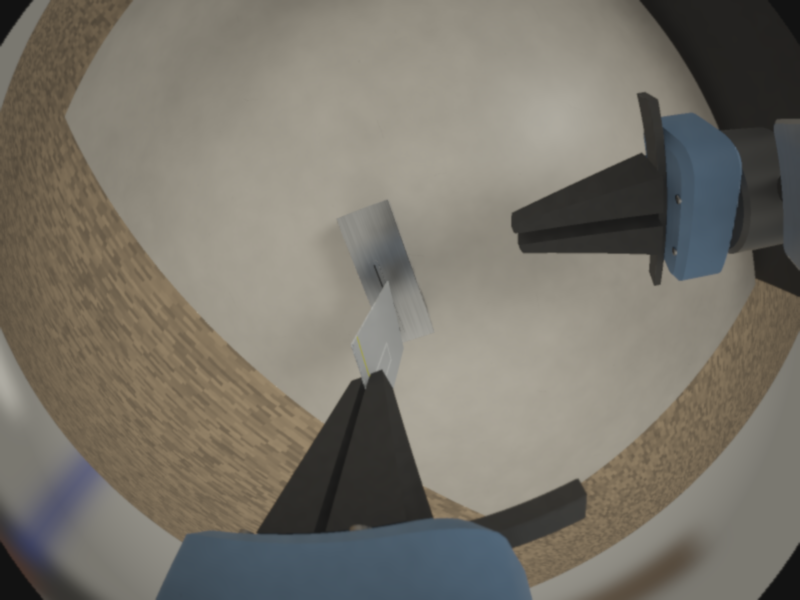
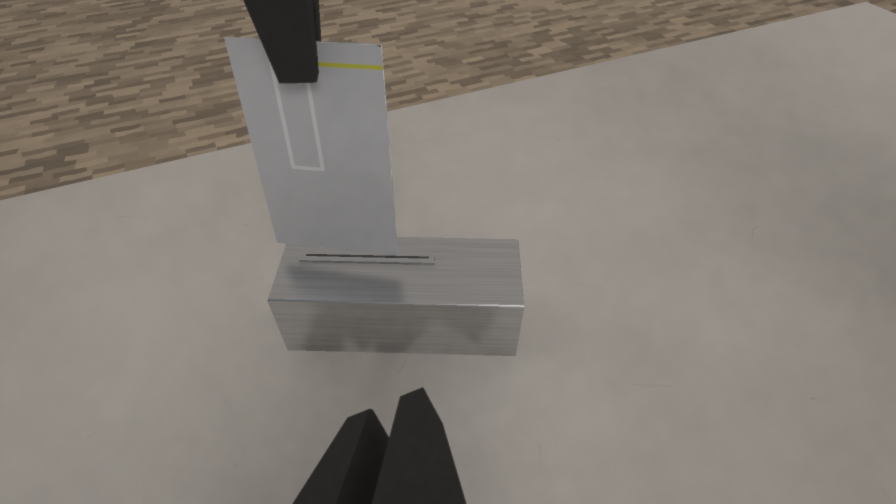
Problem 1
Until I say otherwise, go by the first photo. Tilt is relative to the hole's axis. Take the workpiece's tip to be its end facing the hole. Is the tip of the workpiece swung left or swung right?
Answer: It's swung right.
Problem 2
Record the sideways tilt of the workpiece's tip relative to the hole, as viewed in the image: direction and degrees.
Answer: Right, 8°
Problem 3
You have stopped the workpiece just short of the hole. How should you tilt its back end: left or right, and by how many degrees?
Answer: Right, 8°
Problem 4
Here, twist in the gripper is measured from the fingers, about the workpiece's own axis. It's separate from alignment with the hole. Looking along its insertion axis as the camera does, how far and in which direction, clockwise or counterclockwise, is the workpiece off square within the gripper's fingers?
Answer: It's 13° clockwise off square in the fingers.
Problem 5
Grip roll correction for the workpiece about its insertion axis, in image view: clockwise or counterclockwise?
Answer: counterclockwise
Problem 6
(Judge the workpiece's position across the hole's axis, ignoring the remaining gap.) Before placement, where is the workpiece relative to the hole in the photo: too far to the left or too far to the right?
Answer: It's too far to the right.
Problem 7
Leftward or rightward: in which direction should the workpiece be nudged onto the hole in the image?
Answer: Leftward
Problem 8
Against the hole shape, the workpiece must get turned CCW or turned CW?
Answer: CCW
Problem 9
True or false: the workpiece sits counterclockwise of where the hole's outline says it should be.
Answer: False.
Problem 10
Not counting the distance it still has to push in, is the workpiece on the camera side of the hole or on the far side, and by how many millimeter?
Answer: On the far side, 10 mm.
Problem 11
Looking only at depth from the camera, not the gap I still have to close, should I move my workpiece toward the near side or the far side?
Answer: Toward the near side.
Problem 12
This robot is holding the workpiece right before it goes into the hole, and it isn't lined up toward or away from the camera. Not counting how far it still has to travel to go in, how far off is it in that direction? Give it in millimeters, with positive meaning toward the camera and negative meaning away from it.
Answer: -10 mm
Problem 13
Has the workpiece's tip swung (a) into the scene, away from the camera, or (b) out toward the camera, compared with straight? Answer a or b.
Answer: b
